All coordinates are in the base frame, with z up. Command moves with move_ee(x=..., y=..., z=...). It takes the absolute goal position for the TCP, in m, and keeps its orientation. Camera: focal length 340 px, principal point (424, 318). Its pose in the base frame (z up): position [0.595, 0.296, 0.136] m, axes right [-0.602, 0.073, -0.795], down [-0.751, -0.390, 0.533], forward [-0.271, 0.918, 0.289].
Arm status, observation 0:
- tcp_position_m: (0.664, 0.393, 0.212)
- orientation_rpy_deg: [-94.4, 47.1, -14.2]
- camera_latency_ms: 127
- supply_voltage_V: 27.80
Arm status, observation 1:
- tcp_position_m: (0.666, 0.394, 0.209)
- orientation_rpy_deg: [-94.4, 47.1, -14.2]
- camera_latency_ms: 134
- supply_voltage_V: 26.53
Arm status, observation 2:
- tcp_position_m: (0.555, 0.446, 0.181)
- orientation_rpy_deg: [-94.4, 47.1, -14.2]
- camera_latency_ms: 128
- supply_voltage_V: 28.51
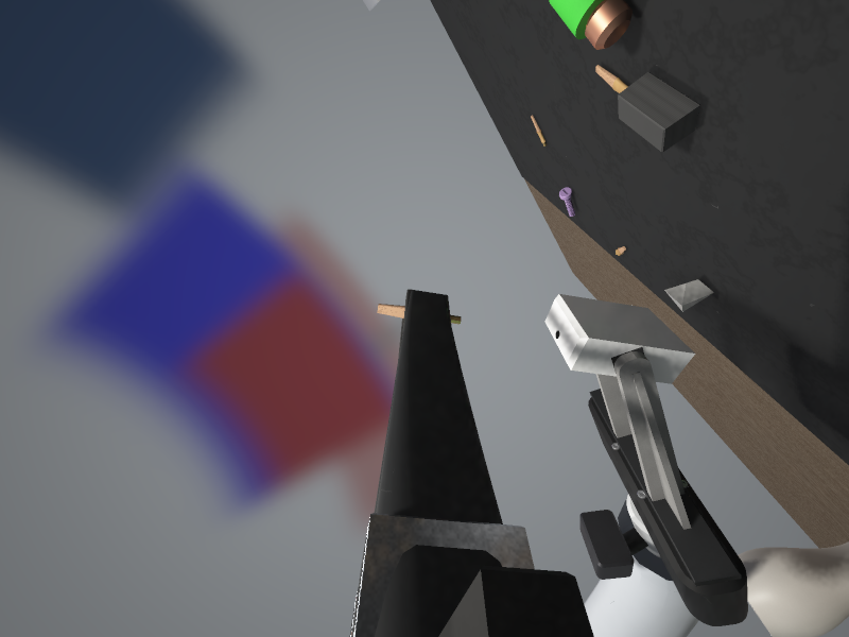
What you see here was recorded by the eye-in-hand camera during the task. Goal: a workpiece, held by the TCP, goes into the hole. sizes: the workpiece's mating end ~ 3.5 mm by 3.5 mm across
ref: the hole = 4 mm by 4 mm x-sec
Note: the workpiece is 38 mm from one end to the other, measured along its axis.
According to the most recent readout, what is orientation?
[-94.4, 47.1, -14.2]

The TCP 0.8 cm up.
move_ee(x=0.555, y=0.446, z=0.189)

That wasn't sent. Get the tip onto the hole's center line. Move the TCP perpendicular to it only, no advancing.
move_ee(x=0.555, y=0.446, z=0.181)
